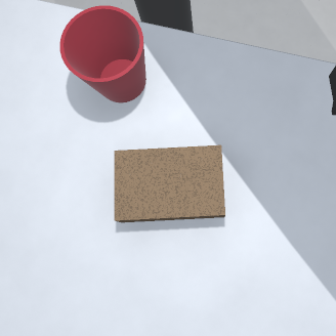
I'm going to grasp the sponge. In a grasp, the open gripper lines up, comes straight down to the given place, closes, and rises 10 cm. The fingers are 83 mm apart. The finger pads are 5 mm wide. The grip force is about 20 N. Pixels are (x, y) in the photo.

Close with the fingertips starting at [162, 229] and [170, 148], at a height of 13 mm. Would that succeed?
Yes
